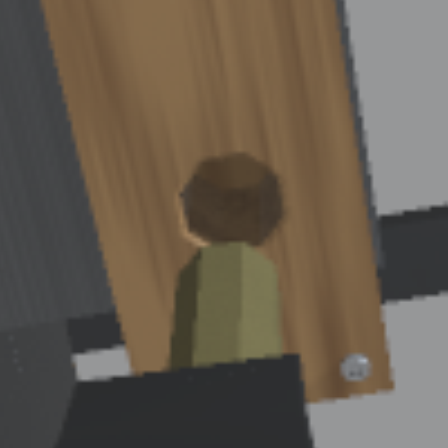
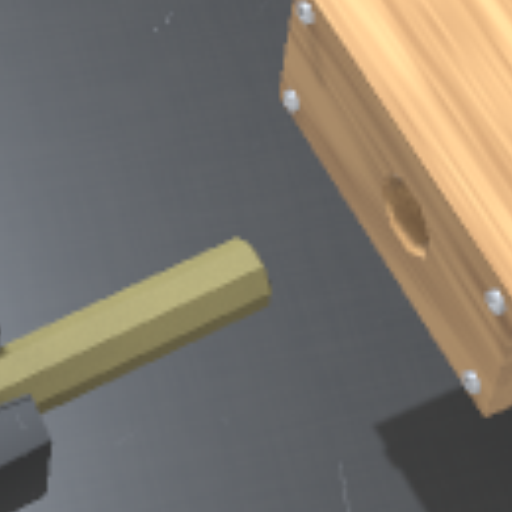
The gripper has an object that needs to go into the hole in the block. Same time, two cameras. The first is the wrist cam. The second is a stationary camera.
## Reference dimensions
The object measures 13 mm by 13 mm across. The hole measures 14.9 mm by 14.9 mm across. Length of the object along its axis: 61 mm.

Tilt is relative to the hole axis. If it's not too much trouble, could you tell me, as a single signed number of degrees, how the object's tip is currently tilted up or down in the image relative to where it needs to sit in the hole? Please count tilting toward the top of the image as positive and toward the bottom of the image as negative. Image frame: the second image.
+2°
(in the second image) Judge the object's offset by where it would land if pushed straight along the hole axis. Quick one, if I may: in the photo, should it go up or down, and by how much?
Down, 1.3 mm
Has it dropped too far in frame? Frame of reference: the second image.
No
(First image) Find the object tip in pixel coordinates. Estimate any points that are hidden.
(228, 286)
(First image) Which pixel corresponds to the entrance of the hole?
(232, 206)
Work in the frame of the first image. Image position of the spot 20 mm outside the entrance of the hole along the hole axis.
(232, 260)
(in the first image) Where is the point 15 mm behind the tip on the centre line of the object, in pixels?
(226, 341)
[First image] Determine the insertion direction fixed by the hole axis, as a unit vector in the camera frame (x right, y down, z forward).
[0.01, -0.49, 0.87]
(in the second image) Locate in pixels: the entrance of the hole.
(405, 215)
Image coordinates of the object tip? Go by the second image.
(254, 270)
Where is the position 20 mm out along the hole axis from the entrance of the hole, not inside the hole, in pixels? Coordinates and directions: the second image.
(313, 253)
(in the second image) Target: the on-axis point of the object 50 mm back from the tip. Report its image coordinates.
(14, 384)
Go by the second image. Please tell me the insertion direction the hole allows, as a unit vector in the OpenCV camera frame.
[0.88, -0.34, 0.34]
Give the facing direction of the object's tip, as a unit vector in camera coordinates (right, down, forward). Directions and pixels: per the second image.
[0.86, -0.38, 0.34]
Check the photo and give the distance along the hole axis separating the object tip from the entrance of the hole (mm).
31.7 mm
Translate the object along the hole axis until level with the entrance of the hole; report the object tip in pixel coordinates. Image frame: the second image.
(401, 209)
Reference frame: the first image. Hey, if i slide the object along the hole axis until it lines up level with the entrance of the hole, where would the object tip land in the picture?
(229, 197)
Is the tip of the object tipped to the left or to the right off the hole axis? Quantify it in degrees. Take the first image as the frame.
Right, 1°
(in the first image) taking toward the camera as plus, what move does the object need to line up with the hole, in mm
-1.5 mm
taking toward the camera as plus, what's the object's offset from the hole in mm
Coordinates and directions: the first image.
+1.5 mm
